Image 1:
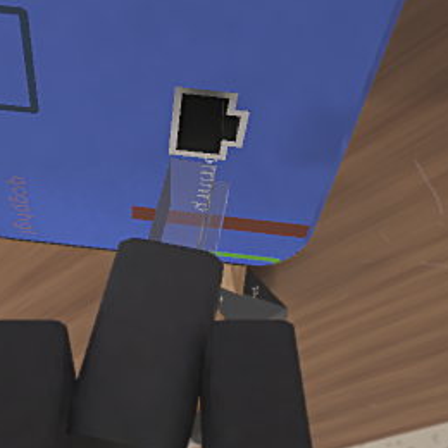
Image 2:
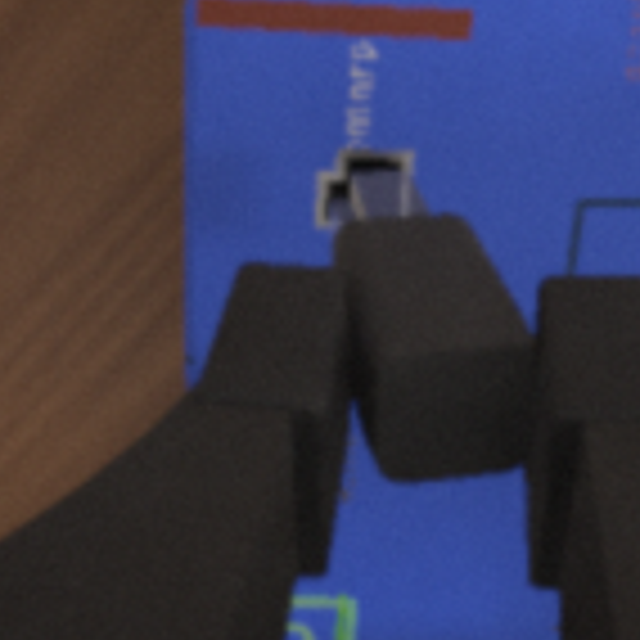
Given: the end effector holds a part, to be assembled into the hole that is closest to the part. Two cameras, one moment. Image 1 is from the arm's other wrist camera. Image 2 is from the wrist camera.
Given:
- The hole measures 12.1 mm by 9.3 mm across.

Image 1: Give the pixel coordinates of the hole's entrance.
(201, 125)

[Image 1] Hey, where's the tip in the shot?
(192, 184)

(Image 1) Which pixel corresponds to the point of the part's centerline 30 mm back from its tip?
(146, 368)

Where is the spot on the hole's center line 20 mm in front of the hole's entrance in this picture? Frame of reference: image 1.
(192, 226)

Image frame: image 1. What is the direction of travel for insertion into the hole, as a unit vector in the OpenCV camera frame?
[0.10, -0.80, 0.59]

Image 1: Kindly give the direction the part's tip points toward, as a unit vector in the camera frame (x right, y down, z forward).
[0.23, -0.82, 0.52]

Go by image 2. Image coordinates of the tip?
(379, 218)

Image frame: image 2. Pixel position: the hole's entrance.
(372, 202)

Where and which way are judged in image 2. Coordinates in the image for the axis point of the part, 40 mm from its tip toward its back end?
(454, 406)

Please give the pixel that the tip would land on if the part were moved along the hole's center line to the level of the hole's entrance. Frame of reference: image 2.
(377, 181)

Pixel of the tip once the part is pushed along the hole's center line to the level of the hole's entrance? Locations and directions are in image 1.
(196, 138)

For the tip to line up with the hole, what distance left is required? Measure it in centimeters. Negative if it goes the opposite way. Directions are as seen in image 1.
-0.06

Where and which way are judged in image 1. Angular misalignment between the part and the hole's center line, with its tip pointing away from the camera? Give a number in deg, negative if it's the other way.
-4.1

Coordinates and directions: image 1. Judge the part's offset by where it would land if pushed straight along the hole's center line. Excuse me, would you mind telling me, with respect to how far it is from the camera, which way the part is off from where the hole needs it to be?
Too far from the camera

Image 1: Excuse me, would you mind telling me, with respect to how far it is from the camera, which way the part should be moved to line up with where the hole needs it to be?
Nearer the camera

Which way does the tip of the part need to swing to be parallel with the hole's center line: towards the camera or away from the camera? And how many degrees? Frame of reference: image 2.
Towards, 3.6°

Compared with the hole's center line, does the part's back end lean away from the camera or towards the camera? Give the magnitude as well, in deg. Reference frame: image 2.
Towards, 3.6°
